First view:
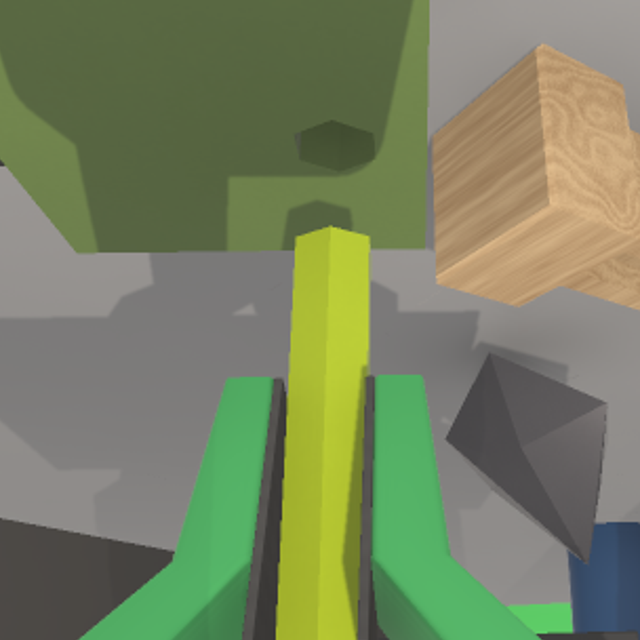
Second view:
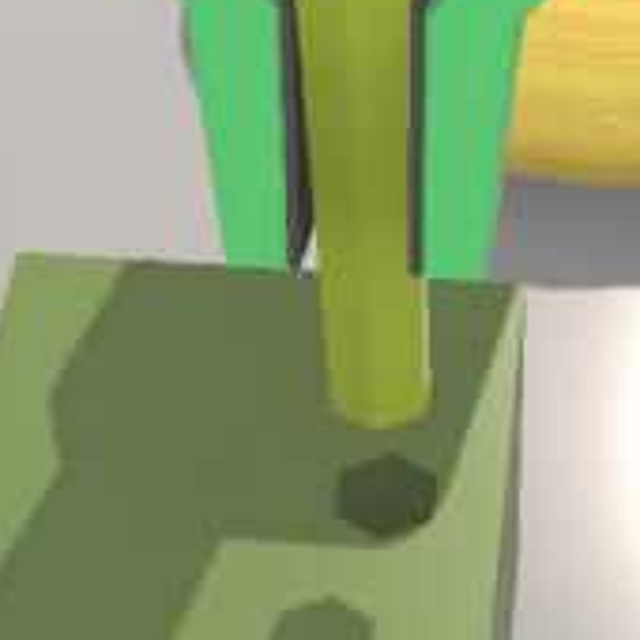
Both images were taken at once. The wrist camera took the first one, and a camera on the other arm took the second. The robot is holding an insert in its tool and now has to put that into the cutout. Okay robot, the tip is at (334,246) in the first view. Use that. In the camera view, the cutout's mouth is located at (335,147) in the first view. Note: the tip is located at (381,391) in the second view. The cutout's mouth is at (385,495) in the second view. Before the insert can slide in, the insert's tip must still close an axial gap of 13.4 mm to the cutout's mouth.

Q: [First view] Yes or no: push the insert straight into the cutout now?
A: Yes. It's lined up and straight, so slide it straight in.
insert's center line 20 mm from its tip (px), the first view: (329,417)
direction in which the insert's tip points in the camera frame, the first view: [-0.02, -0.92, 0.40]
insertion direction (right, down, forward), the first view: [-0.03, -0.92, 0.39]
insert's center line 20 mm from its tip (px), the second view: (370,211)
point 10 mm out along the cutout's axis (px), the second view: (381,419)
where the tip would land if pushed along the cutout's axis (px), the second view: (387,494)
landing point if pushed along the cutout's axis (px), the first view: (336,146)
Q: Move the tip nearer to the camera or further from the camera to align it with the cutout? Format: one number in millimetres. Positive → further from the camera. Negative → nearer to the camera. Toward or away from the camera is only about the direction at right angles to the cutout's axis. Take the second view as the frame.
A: 0
